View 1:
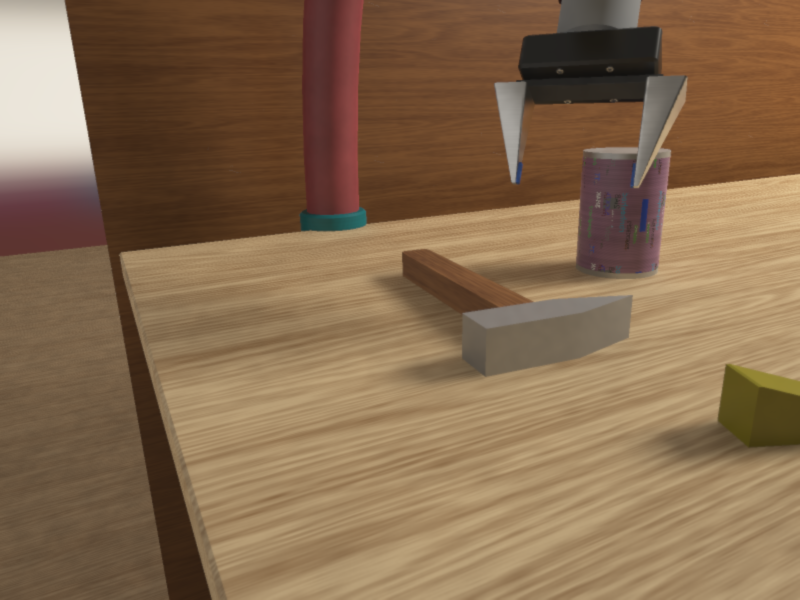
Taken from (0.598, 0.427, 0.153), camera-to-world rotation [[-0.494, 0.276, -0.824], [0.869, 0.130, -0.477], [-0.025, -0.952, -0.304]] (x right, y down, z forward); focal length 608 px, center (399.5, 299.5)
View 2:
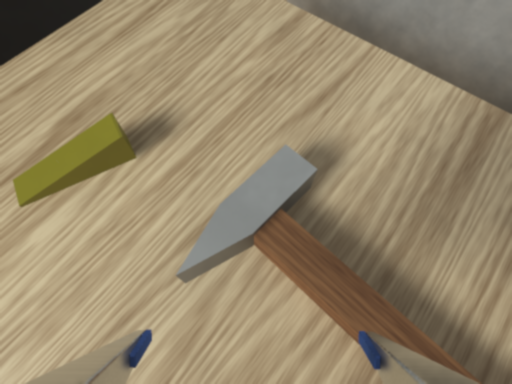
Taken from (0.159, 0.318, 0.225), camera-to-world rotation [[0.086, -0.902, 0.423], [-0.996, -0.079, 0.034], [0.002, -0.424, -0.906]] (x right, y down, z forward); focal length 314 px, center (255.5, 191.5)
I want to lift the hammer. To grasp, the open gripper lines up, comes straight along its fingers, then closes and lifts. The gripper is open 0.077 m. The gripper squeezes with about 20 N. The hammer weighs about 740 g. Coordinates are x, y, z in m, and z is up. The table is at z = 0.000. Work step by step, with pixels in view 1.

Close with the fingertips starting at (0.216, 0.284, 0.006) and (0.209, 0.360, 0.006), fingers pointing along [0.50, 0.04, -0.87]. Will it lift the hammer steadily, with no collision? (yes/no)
Open fingertips: (495, 323) and (609, 337)
Their height above the table: 0.006 m
Way in: a finger hits the hammer at (623, 296).
Answer: no
